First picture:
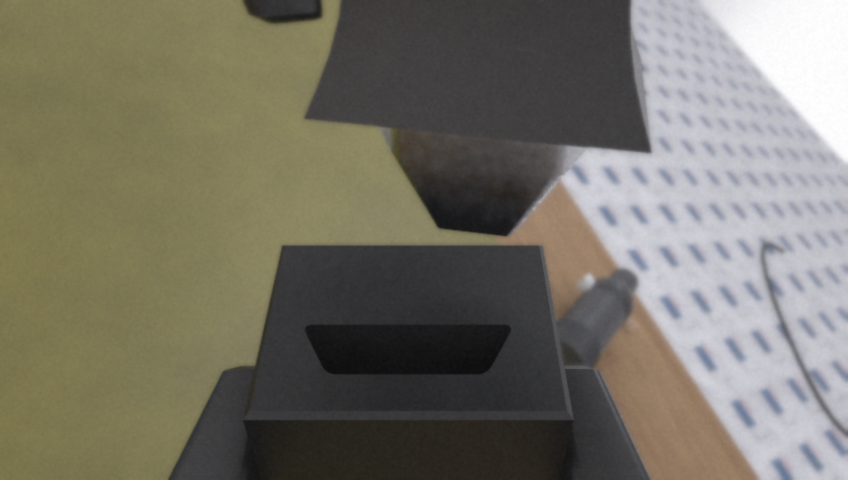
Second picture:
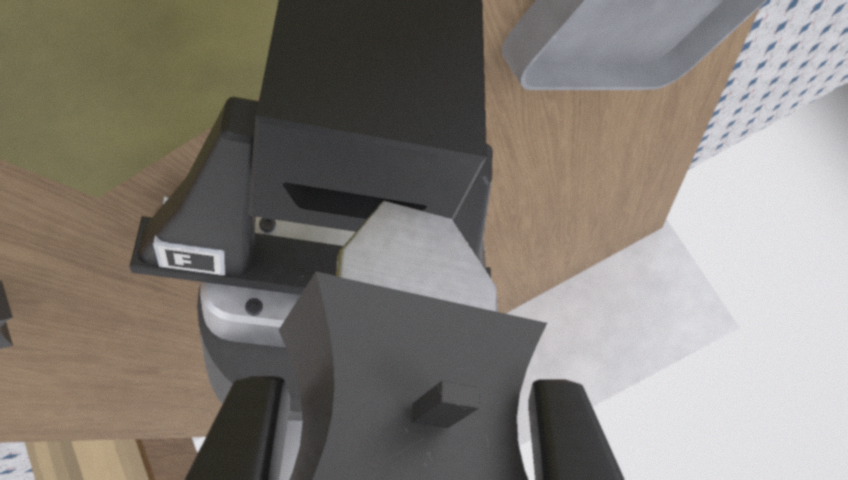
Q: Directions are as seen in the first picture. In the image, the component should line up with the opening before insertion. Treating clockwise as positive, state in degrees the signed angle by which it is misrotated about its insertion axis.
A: +9.8°
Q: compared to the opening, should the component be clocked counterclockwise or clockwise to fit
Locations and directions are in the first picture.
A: counterclockwise
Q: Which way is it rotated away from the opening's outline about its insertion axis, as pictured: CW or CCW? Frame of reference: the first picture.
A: CW
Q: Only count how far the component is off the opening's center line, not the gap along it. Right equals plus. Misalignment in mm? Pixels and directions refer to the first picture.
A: 8.5 mm
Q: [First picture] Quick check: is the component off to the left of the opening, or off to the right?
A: It's off to the right.
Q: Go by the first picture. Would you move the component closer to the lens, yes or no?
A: Yes
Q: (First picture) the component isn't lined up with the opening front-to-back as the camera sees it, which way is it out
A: back, away from the camera
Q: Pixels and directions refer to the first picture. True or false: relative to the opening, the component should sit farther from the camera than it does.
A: False
